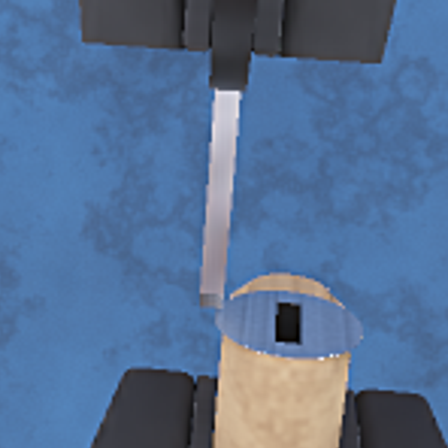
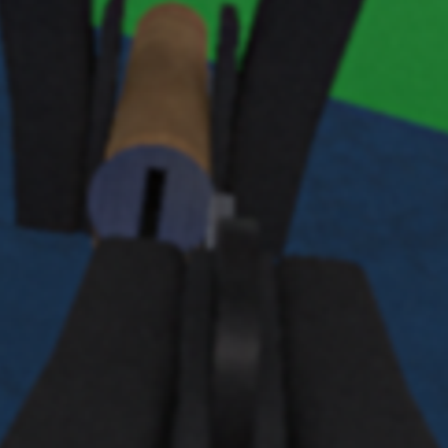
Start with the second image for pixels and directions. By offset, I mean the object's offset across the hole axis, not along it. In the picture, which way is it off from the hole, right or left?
right
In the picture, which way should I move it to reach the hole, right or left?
left
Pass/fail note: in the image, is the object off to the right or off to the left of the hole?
Off to the right
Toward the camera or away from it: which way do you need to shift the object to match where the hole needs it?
Toward
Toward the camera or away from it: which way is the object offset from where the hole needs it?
Away
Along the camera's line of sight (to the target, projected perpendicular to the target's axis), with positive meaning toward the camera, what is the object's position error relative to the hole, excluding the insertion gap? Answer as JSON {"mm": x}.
{"mm": -1}
